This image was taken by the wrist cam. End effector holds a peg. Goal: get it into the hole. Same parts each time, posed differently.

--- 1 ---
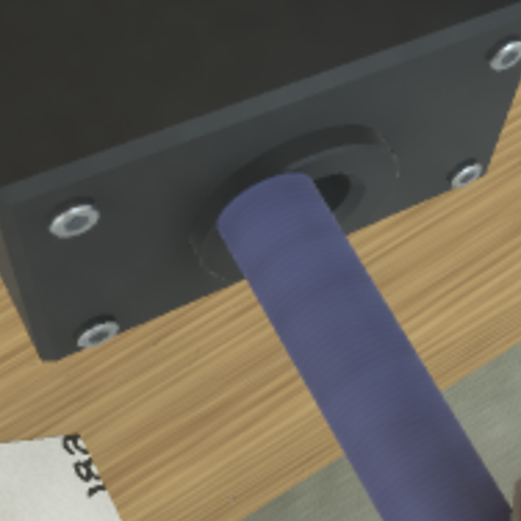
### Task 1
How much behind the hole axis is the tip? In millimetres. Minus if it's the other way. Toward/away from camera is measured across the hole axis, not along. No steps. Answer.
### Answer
-8.2
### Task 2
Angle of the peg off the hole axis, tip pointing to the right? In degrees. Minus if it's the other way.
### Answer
0

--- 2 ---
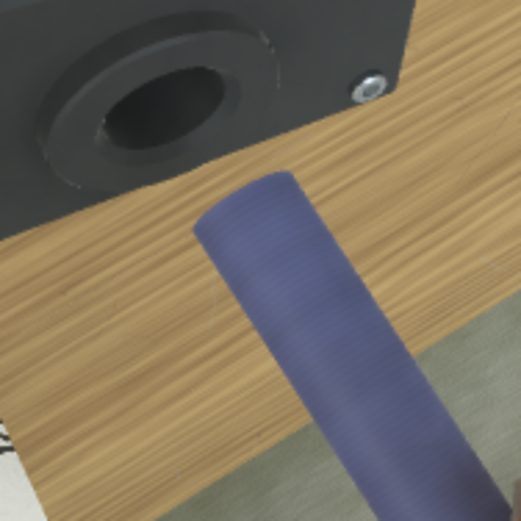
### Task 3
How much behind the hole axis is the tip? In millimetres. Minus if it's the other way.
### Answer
-1.2
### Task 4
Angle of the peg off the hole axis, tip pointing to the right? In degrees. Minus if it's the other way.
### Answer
-3

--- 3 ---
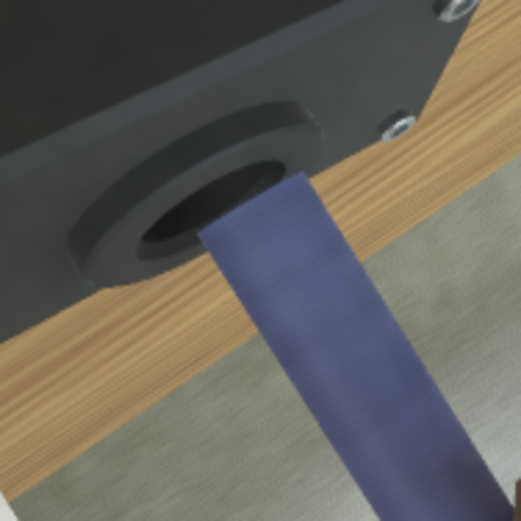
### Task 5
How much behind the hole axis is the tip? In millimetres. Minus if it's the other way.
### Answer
-0.9
